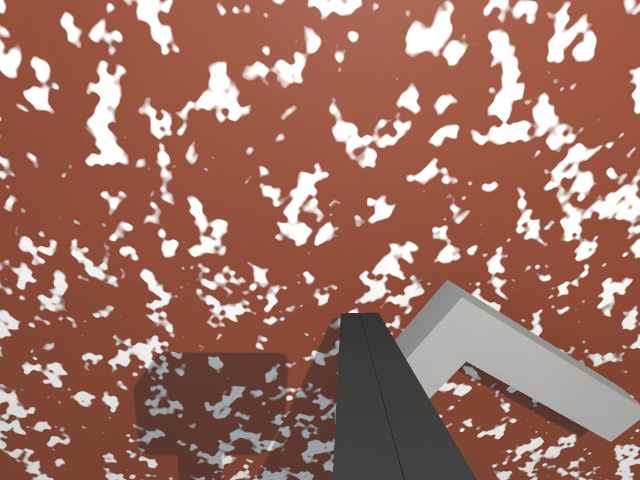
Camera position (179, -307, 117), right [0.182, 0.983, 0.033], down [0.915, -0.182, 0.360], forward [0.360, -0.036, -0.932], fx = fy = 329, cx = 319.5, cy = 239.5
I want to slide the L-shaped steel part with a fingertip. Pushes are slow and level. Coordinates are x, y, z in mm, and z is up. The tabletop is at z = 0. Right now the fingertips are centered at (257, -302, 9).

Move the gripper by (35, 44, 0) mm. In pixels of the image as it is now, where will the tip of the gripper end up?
(471, 372)

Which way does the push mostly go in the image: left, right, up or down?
right

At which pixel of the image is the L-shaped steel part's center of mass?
(483, 373)

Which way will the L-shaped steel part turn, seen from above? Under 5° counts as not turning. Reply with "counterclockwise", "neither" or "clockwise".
neither
